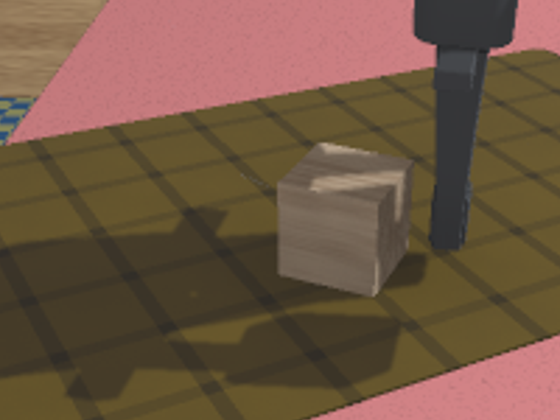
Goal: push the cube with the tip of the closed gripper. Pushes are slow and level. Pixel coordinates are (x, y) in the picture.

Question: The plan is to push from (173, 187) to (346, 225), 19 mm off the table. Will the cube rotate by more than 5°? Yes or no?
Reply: Yes
